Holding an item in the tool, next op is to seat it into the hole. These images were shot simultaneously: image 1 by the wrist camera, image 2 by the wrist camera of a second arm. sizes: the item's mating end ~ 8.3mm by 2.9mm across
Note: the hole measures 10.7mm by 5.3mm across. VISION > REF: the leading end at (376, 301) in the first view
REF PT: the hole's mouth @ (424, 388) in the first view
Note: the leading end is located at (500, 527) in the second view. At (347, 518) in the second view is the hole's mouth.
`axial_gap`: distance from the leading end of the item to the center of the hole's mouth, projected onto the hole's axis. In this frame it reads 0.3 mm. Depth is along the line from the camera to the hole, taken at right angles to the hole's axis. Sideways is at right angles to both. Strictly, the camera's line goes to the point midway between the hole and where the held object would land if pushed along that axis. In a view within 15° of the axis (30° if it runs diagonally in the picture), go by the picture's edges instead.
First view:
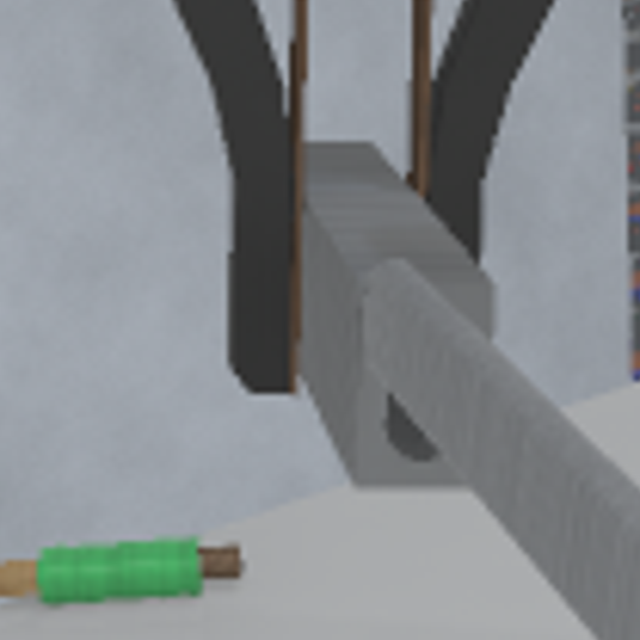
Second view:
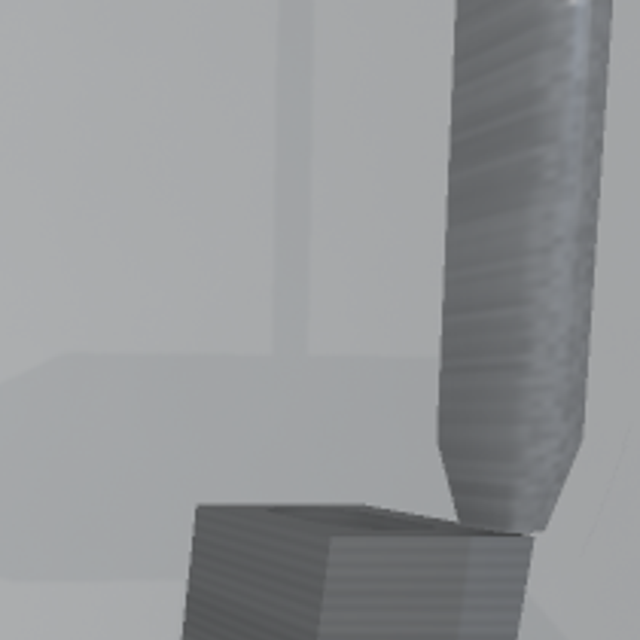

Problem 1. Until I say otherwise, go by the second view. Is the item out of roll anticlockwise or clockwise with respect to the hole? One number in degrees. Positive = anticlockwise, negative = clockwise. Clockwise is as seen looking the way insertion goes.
-3
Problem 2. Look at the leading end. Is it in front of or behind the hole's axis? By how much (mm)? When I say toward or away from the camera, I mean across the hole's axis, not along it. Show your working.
The second view: leading end at (500, 527), hole at (347, 518)
The first view: leading end at (376, 301), hole at (424, 388)
Let g be the gap along the axis, d the offset away from the second view's camera, and s the offset to the right in the second view
s ≈ 6.5 mm
In the second view it looks -0.1 mm out along the axis: 1.0 g + 0.09 d = -0.1
In the first view it looks 0.4 mm across the axis (right is positive): -0.91 d - 0.43 s = 0.4
Solving: g = 0.2 mm, d = -3.5 mm
Answer: in front, 3.5 mm
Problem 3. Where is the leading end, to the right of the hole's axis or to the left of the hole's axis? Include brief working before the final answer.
Leading end at (500, 527), hole at (347, 518)
Gap along the axis ≈ 0.3 mm
Pushed straight in, it lands at (499, 533)
Its miss has a component of 153.3 px to the right
Scale that way ≈ 23.58 px/mm
Offset = 153.3 / 23.58 = 6.5 mm
Answer: right
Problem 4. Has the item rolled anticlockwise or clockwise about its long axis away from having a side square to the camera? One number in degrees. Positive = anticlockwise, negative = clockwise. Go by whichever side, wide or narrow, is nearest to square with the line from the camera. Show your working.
Across its leading end, its midline runs from (481, 529) to (519, 526)
Square to the camera, that would run from (478, 528) to (522, 527)
So it's rolled about 30° anticlockwise
Answer: 30
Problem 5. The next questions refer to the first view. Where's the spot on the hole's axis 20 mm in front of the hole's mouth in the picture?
(478, 472)
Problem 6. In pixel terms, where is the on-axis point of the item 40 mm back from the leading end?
(551, 491)
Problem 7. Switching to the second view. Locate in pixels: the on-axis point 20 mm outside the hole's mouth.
(405, 94)
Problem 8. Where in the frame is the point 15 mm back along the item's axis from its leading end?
(519, 185)
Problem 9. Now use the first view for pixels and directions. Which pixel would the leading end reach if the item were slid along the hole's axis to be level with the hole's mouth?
(375, 300)
